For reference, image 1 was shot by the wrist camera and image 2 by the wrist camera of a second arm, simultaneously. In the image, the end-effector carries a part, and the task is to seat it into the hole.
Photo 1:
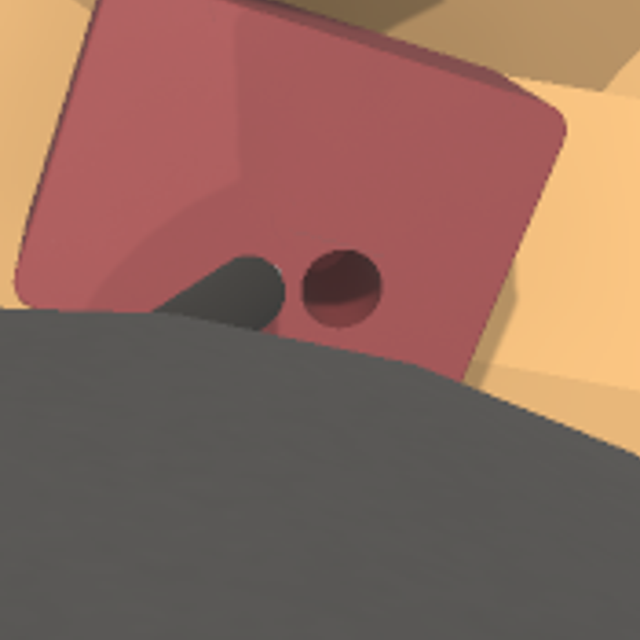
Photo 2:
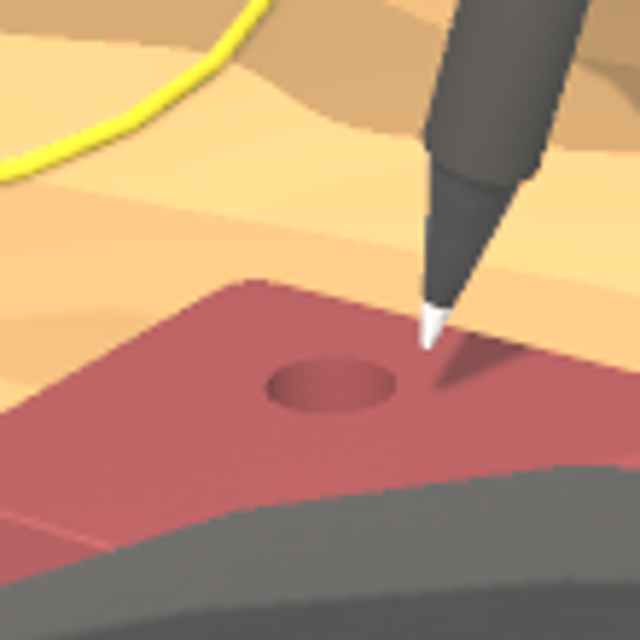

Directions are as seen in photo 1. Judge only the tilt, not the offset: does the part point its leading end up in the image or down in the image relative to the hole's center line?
Down

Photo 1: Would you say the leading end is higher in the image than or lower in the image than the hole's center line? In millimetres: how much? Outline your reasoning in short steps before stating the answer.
Leading end at [277, 271], hole at [341, 289]
Gap along the axis ≈ 6.8 mm
Pushed straight in, it lands at [273, 260]
Its miss has a component of 27.0 px up in the image
Scale that way ≈ 6.82 px/mm
Offset = 27.0 / 6.82 = 4.0 mm
Answer: 4.0 mm higher

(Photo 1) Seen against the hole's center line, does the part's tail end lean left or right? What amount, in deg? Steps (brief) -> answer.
Leading end at [277, 271]
30 mm back along its center line: [229, 306]
If it were straight, that would be at [298, 325]
The difference has a component of 68.8 px left
At about 7.99 px/mm, that's 68.8 / 7.99 = 8.6 mm
Its tail end leans asin(8.6 / 30) = 17° that way, so its leading end points right
Answer: 17 deg left

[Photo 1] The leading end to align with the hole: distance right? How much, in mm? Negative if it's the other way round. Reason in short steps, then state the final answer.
Leading end at [277, 271], hole at [341, 289]
Gap along the axis ≈ 6.8 mm
Pushed straight in, it lands at [273, 260]
Its miss has a component of 70.3 px left
Scale that way ≈ 6.97 px/mm
Offset = 70.3 / 6.97 = 10.1 mm
Answer: 10.1
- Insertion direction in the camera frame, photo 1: [0.09, -0.36, 0.93]
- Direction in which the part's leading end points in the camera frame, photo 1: [0.37, -0.27, 0.89]
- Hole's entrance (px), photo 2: [331, 385]
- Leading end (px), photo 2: [426, 345]
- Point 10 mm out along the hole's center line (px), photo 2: [325, 279]
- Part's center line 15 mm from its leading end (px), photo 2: [469, 192]
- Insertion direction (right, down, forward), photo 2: [-0.01, 0.83, 0.56]
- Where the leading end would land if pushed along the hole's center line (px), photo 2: [428, 417]
